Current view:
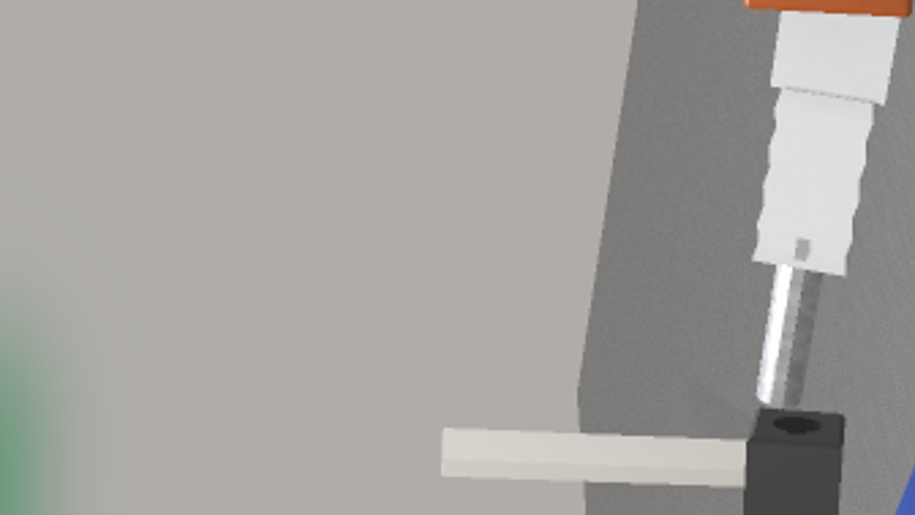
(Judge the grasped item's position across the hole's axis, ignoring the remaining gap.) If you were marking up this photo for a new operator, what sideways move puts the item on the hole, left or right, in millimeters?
Right, 1.7 mm
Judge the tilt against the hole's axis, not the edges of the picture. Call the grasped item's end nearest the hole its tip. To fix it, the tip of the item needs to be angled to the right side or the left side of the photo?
It needs to be angled to the right side.
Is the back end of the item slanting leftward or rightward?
It slants rightward.
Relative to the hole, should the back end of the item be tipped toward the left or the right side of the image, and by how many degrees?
Toward the left side, 6 degrees
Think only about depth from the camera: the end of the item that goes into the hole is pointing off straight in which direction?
Away from the camera
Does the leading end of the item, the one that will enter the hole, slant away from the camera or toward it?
away
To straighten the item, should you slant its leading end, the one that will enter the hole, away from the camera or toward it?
toward
